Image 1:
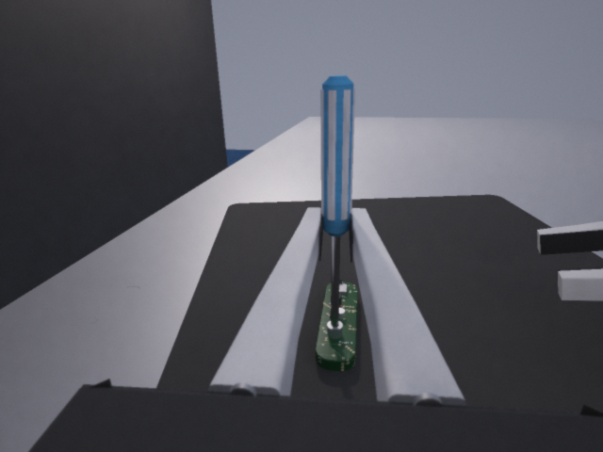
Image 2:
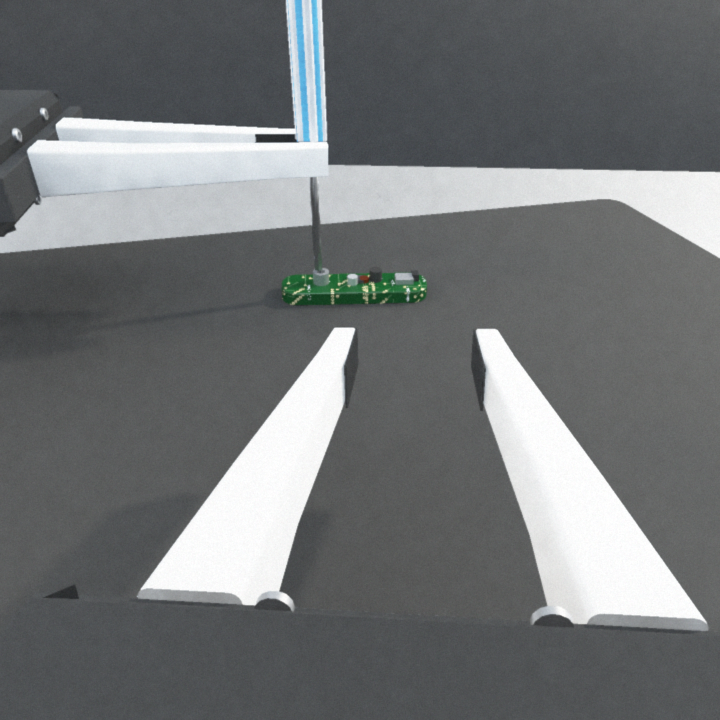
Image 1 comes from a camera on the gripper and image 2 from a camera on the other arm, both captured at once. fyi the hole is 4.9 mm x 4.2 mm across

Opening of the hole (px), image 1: (335, 324)
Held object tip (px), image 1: (334, 324)
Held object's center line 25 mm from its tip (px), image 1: (335, 285)
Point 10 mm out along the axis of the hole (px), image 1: (335, 309)
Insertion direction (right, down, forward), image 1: [0.02, 0.92, 0.39]
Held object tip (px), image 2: (318, 269)
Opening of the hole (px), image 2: (321, 271)
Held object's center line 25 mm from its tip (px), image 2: (316, 223)
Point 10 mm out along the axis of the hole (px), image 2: (320, 253)
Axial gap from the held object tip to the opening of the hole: 1 mm
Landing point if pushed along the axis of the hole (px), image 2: (318, 271)
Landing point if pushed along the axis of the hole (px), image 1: (334, 326)
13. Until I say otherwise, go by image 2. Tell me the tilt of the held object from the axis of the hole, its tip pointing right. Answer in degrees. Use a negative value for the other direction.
1
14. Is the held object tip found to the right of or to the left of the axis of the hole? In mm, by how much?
1 mm left
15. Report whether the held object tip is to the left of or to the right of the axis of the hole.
Left
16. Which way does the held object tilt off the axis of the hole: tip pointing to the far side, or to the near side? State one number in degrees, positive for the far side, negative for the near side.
0
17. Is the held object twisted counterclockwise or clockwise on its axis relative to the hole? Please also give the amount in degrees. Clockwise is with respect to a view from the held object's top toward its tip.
Hard to tell from this view: somewhere between 5° clockwise and 25° counterclockwise. I'd look again from closer, or from another side.
